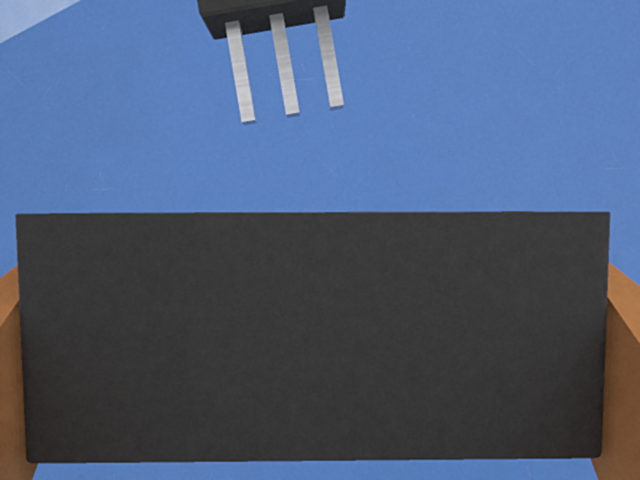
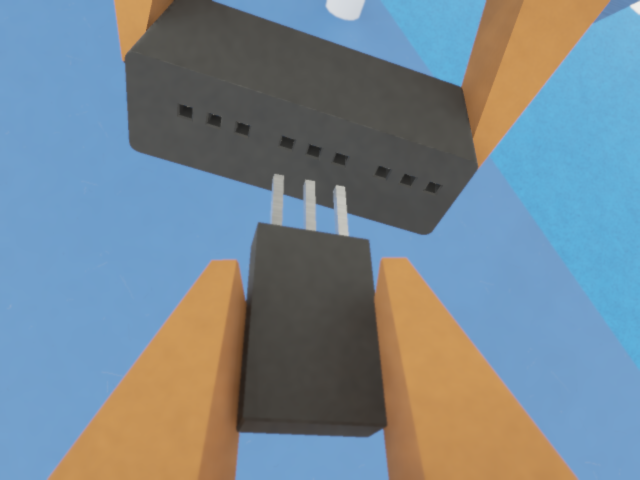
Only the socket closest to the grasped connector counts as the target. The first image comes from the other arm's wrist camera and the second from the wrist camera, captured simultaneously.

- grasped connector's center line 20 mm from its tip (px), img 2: (310, 293)
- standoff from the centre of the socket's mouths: 11 mm
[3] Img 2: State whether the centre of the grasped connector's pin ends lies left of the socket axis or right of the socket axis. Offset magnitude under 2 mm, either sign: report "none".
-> none
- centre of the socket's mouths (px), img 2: (313, 152)
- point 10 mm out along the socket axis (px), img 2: (306, 188)
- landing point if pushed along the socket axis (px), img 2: (317, 142)
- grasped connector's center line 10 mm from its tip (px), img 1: (278, 29)
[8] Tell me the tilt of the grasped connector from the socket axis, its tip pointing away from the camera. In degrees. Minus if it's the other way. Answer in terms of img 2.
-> -5.2
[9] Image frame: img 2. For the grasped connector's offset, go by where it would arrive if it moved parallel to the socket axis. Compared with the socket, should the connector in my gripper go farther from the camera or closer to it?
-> It should go farther from the camera.
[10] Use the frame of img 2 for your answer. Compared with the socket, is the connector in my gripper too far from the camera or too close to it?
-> It's too close to the camera.
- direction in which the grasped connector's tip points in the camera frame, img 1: [0.17, 0.99, -0.01]
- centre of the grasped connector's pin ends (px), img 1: (293, 115)
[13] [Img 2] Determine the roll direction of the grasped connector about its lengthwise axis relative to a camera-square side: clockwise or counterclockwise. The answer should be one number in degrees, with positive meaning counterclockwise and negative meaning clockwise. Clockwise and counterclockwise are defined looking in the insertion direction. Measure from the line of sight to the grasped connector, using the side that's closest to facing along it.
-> -15.6
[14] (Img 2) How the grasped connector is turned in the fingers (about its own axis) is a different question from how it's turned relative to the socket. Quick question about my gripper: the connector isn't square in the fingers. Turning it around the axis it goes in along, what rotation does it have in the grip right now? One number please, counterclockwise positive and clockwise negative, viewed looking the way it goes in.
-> -15.8°
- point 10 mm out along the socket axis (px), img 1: (294, 128)
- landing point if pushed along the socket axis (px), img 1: (293, 212)
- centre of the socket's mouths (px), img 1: (295, 212)
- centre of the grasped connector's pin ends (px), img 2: (309, 183)
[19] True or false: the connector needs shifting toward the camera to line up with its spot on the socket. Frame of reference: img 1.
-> False
